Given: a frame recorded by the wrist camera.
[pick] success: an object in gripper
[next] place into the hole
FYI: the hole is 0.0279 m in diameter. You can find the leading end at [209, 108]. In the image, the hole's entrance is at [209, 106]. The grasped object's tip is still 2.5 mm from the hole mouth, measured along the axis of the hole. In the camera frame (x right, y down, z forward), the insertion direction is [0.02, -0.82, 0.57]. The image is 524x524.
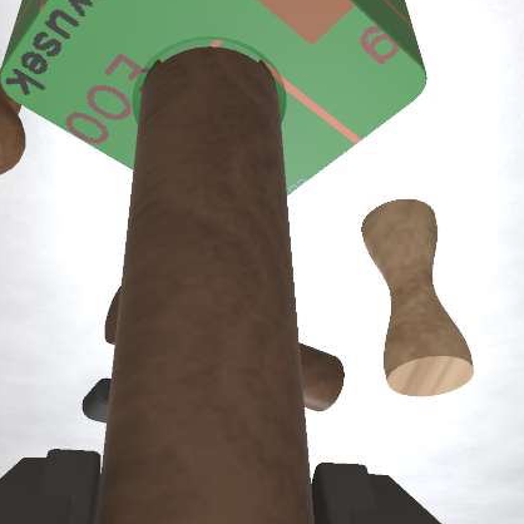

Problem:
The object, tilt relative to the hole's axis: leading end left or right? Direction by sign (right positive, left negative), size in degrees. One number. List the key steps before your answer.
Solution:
Leading end at [209, 108]
50 mm back along its center line: [207, 314]
If it were straight, that would be at [207, 314]
The difference has a component of 0.0 px right
At about 6.39 px/mm, that's 0.0 / 6.39 = 0.0 mm
Its tail end leans asin(0.0 / 50) = 0° that way
Final answer: 0
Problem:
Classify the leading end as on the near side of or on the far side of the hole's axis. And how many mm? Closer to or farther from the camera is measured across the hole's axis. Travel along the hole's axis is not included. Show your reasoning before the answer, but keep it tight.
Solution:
Leading end at [209, 108], hole at [209, 106]
Gap along the axis ≈ 2.5 mm
Pushed straight in, it lands at [209, 101]
Its miss has a component of 5.9 px to the near side
Scale that way ≈ 4.09 px/mm
Offset = 5.9 / 4.09 = 1.4 mm
Final answer: 1.4 mm to the near side
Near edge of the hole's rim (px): [209, 45]
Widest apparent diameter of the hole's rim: 137 px
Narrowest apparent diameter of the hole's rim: 113 px
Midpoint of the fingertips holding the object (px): [206, 478]
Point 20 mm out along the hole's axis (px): [208, 175]
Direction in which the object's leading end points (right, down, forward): [0.02, -0.82, 0.57]
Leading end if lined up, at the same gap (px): [209, 114]
